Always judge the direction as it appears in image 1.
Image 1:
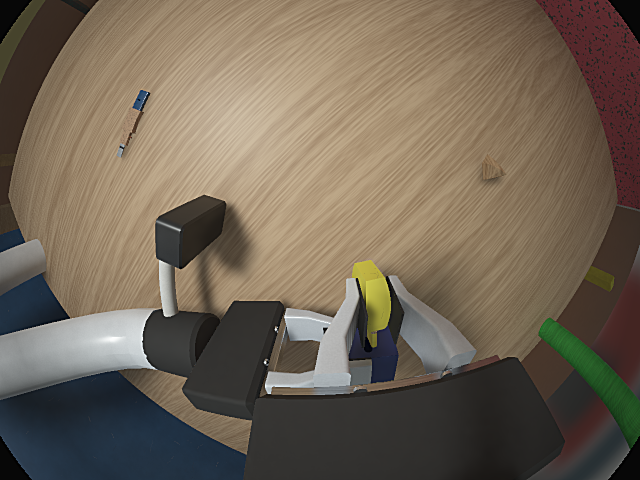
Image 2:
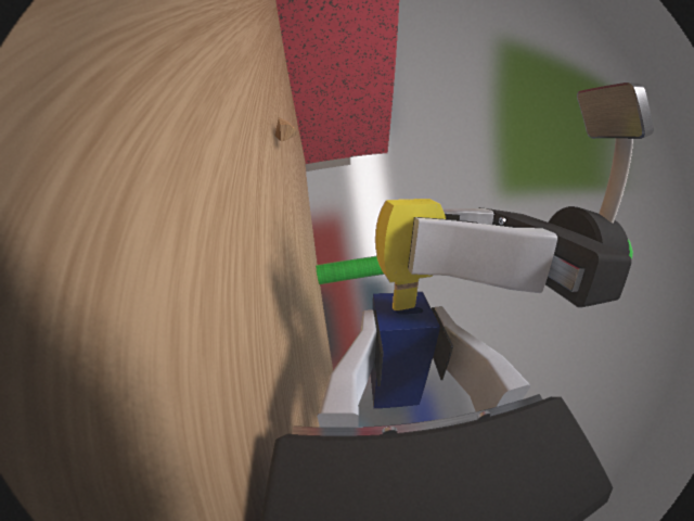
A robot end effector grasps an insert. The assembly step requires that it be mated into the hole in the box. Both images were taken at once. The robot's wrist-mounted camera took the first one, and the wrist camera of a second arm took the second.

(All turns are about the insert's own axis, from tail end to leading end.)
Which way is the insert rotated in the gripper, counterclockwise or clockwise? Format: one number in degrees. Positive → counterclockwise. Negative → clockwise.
7
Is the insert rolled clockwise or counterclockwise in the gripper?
Counterclockwise
